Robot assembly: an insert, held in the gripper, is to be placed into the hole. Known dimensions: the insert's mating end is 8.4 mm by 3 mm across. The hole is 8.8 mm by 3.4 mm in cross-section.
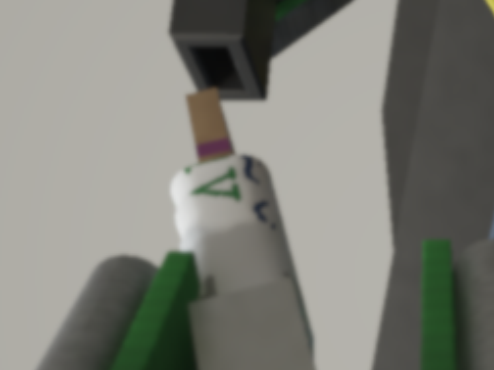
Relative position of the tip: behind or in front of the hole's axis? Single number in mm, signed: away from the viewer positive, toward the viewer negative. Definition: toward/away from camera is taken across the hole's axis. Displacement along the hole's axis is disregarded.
-1.4
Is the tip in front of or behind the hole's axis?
In front
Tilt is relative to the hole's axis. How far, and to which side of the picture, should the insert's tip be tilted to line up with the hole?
11° to the right
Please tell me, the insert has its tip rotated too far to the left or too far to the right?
Too far to the left.
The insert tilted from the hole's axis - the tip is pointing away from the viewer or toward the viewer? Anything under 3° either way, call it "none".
Away
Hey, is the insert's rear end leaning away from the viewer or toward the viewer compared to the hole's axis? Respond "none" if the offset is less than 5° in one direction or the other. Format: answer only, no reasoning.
Toward
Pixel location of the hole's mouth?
[220, 72]
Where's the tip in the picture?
[211, 123]
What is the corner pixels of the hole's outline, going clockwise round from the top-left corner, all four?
[192, 48], [227, 48], [245, 93], [213, 93]
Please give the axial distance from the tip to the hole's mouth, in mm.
6.7 mm
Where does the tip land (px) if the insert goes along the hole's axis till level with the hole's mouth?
[217, 64]
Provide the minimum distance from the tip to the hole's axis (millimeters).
1.4 mm
